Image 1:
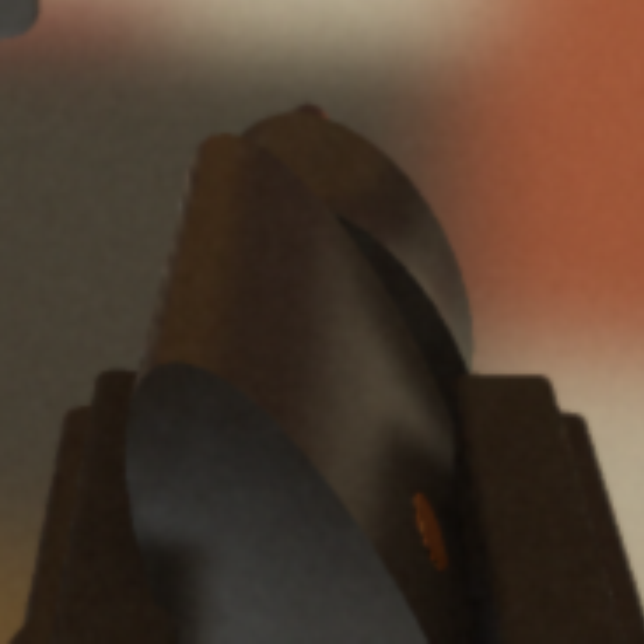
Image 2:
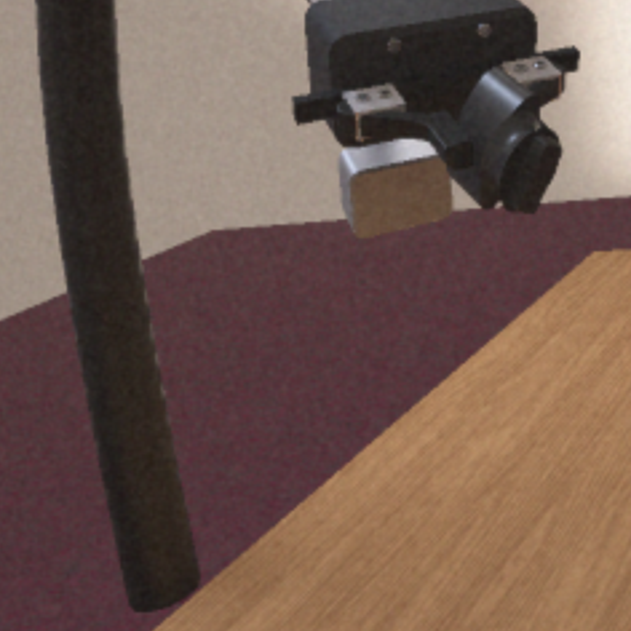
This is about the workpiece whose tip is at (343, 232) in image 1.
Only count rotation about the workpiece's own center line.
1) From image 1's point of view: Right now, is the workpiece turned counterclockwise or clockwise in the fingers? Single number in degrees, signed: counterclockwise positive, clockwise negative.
27

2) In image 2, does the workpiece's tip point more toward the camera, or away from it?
Toward
